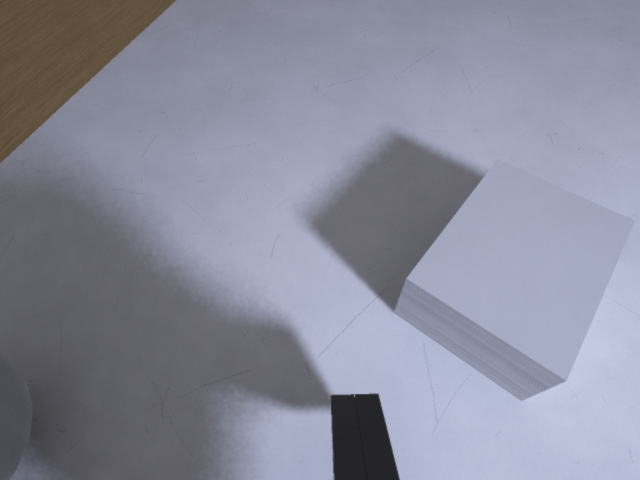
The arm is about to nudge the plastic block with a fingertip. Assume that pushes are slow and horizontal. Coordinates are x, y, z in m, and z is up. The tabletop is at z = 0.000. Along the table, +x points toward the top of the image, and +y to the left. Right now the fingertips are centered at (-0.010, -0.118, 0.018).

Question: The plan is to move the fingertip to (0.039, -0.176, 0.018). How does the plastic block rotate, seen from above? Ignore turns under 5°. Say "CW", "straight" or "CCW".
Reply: straight

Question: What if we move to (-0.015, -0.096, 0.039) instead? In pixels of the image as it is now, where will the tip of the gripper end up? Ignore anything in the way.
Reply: (290, 425)
